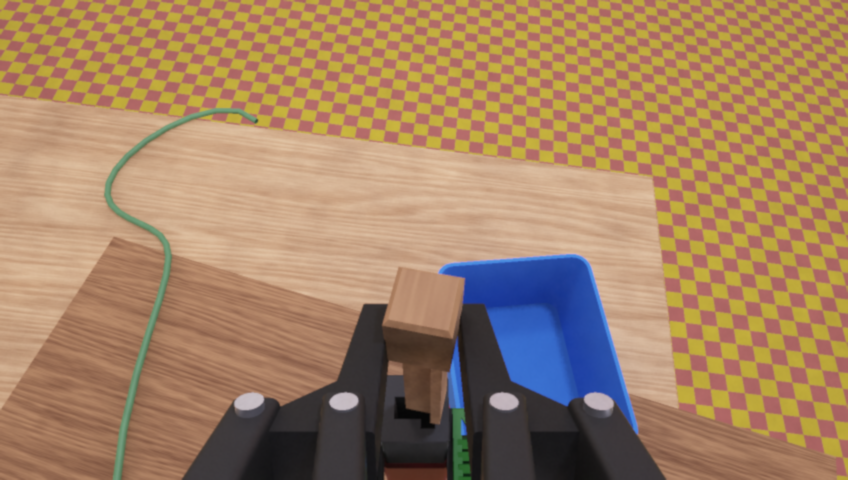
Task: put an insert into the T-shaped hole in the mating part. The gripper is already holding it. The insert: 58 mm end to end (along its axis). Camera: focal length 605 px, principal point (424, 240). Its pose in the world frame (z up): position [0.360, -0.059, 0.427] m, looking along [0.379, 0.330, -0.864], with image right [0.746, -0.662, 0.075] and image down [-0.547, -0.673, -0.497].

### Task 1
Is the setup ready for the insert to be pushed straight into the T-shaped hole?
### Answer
No. Tilt the insert's tail end 5° toward the bottom of the picture, pivoting on its leading end. Twist it 12° anticlockwise, as seen from its tail end. Move the insert 3 mm to the left. Then guide it straight in.
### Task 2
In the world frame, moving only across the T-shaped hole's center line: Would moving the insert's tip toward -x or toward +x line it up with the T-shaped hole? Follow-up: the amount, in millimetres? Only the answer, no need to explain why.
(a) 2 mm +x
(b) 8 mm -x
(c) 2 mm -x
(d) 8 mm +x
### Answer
c
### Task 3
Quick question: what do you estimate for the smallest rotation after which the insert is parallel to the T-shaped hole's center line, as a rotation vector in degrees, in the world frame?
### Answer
[4, -3, 0]
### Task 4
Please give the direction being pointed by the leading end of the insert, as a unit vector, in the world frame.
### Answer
[0.00, -0.12, -0.99]
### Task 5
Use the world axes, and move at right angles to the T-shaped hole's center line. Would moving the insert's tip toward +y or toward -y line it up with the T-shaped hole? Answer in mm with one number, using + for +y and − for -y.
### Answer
+2
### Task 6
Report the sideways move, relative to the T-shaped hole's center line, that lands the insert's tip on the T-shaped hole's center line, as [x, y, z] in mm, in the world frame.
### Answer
[-2.3, 1.9, -0.2]
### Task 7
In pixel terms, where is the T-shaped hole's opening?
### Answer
(414, 407)
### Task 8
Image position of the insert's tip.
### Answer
(425, 403)
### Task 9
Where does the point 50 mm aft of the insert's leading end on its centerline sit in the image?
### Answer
(424, 317)
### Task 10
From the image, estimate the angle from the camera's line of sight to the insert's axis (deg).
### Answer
20°
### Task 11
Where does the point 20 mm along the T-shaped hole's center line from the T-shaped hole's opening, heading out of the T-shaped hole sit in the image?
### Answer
(413, 386)
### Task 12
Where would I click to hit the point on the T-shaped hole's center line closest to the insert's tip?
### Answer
(414, 404)
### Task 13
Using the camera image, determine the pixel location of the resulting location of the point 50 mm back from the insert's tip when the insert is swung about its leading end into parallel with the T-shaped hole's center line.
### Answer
(426, 337)
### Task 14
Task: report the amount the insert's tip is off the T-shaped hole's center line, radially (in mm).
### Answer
3 mm
